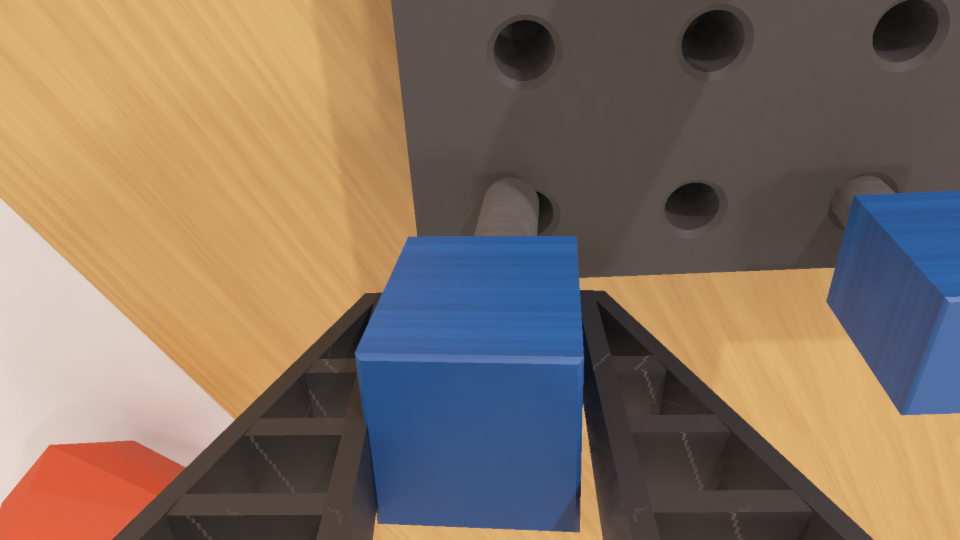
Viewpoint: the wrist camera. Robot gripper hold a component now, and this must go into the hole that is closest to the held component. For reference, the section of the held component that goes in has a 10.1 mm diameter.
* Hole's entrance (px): [527, 217]
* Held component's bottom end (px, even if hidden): [511, 201]
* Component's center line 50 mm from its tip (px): [488, 345]
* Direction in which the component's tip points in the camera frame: [0.10, -0.43, 0.90]
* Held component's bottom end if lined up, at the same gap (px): [528, 226]
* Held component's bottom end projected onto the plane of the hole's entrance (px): [510, 192]
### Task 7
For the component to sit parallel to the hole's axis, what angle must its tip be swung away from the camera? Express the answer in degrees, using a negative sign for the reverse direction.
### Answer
-9
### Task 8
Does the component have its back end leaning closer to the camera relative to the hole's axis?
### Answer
Yes
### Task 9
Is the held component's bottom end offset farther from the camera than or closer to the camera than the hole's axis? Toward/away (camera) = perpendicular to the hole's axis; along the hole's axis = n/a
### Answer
Closer
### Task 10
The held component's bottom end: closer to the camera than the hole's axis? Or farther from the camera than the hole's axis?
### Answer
Closer
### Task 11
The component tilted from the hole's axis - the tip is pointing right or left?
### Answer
Right
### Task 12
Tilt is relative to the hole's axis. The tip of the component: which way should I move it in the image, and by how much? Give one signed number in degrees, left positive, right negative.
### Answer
5°
